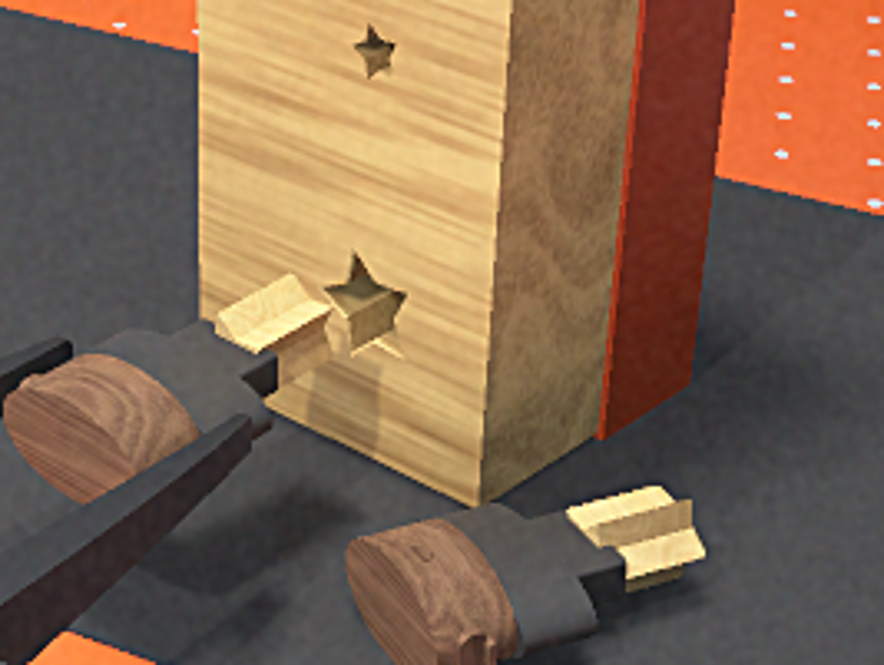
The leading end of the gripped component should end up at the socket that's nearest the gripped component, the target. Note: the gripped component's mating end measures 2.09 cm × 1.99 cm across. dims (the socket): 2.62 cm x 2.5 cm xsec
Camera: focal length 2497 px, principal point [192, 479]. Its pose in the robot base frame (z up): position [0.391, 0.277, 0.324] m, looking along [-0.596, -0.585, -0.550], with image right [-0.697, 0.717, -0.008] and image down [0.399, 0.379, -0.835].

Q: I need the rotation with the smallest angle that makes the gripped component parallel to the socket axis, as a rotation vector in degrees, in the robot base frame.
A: [0, -2, 1]
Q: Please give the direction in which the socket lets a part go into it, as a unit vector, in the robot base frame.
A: [-1.00, 0.00, 0.00]
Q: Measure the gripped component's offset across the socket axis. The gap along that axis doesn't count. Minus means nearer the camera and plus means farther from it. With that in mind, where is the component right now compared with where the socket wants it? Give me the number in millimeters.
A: -4.4 mm
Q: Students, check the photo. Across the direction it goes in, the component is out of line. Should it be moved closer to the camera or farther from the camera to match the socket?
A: Farther
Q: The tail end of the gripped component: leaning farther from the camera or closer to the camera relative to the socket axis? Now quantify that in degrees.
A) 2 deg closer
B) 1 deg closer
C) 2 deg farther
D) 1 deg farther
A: C
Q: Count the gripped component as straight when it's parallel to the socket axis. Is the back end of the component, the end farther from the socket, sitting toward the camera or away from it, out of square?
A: Away from it
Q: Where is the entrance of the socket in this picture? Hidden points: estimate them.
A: [366, 309]
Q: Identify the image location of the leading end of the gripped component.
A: [304, 317]
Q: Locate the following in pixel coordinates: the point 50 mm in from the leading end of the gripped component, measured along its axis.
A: [143, 408]
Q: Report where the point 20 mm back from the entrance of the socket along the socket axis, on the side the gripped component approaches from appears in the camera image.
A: [308, 341]
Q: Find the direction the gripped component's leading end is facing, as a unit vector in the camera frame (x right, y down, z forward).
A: [0.71, -0.42, 0.57]
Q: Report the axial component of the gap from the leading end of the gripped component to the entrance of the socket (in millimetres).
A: 21.4 mm
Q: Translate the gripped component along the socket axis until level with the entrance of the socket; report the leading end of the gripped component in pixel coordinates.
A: [367, 284]
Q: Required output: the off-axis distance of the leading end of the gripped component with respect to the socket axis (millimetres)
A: 6.7 mm
